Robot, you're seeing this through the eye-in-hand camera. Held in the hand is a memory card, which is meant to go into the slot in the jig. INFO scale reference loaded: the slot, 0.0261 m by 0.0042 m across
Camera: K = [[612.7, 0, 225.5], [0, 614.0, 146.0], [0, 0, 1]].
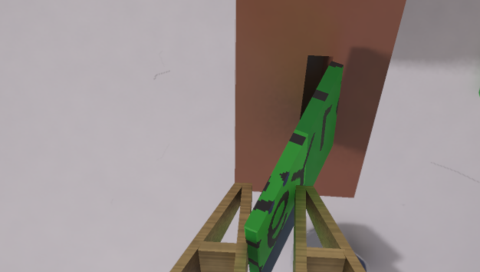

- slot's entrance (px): [312, 110]
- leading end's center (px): [332, 106]
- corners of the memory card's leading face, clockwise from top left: [331, 60], [344, 64], [333, 144], [322, 141]
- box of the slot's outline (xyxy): [295, 55, 333, 156]
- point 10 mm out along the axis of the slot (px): [313, 152]
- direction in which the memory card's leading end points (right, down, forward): [0.45, -0.77, 0.44]
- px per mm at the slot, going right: 5.5
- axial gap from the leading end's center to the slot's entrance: 2 mm
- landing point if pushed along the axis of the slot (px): [332, 97]
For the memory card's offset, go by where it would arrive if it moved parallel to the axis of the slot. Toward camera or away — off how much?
3 mm toward the camera.
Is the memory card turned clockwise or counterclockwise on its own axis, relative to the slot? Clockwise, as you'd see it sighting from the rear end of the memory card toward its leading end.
counterclockwise
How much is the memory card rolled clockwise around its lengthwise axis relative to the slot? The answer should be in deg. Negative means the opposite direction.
-2
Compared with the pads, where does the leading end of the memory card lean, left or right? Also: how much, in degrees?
right, 23°
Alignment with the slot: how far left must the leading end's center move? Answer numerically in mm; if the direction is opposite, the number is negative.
4
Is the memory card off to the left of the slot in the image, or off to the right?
It's off to the right.
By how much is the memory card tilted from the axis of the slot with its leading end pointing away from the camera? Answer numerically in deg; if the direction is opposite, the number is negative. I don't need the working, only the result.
-7
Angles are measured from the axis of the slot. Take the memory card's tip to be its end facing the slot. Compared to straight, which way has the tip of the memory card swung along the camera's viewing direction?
Toward the camera
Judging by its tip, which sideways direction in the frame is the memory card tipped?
Right
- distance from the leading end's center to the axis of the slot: 5 mm
